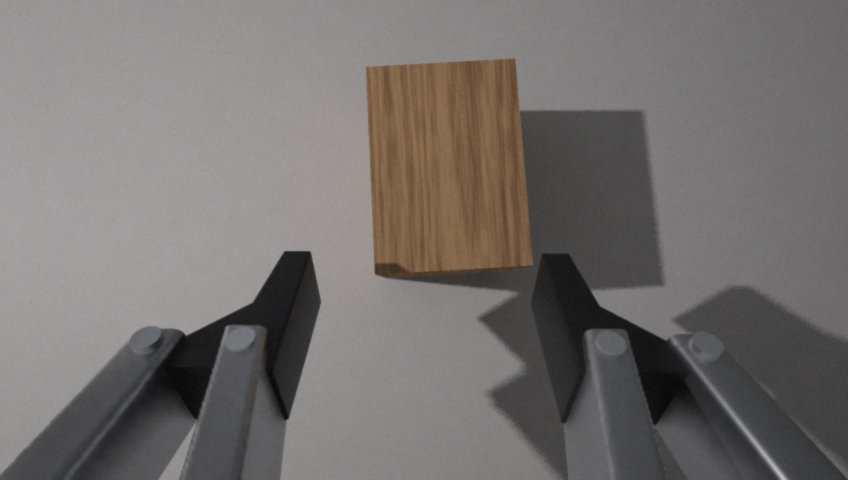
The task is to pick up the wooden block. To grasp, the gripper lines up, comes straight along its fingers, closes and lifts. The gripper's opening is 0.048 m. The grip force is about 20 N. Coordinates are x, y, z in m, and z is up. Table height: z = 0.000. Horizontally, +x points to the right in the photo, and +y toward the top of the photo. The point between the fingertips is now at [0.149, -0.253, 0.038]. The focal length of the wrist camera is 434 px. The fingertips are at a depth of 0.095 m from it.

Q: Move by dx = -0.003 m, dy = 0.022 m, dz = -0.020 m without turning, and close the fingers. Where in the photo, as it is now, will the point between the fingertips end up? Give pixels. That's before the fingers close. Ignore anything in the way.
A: [416, 199]

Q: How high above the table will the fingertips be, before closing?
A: 0.018 m

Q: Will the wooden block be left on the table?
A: Yes

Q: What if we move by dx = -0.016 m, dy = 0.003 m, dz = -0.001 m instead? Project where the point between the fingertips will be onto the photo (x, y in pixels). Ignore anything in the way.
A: [352, 266]
